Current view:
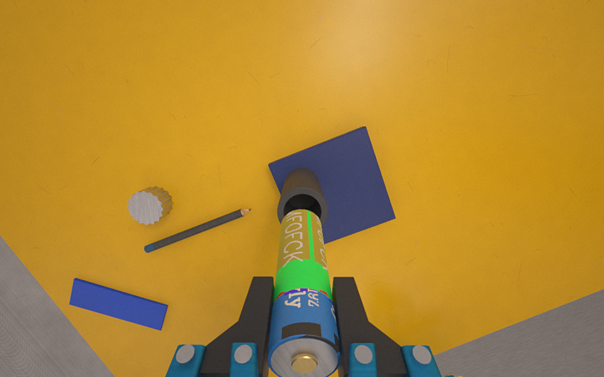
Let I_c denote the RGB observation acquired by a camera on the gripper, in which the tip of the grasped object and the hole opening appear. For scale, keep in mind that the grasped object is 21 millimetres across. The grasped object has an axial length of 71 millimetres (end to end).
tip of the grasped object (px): [301, 226]
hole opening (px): [302, 212]
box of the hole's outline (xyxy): [283, 193, 321, 230]
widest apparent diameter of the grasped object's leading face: 40 px
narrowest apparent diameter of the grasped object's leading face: 34 px
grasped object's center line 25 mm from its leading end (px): [301, 257]
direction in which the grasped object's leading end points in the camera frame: [-0.02, -0.41, 0.91]
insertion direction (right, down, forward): [0.00, -0.23, 0.97]
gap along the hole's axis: 15 mm
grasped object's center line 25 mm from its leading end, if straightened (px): [301, 248]
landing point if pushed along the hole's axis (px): [301, 216]
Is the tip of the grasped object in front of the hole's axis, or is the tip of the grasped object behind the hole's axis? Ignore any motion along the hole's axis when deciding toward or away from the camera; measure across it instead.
behind
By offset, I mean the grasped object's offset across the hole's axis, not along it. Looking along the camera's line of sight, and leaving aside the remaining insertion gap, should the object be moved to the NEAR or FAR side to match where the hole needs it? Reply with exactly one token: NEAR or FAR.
NEAR
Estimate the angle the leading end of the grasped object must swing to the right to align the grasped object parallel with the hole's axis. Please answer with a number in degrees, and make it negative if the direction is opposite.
1
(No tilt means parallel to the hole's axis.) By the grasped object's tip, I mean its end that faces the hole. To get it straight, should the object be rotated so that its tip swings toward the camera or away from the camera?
Away from the camera
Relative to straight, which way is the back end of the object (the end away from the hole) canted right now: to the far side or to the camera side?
Far side
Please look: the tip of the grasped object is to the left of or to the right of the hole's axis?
left
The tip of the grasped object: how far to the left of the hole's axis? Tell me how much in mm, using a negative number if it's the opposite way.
1
